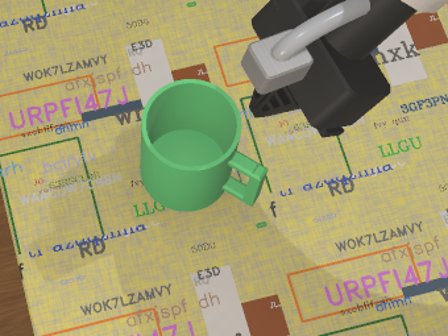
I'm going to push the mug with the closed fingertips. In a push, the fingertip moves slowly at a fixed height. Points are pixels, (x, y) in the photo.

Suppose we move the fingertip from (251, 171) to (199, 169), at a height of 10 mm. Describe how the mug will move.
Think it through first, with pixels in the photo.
In the photo, it goes mostly left.
The center of mass is at (194, 154). Projected to the push's height, it's at (192, 168).
The push's line passes through the center of mass.
Pushing left, through the center of mass, slides it with almost no turn.
Answer: It slides along with almost no turn.
